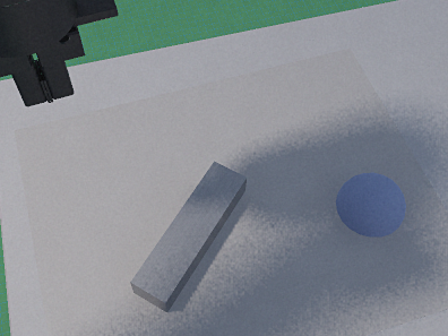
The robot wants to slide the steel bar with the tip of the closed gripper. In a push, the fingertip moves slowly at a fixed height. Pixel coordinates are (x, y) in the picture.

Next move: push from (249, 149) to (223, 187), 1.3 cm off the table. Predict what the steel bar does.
It slides along with almost no turn.
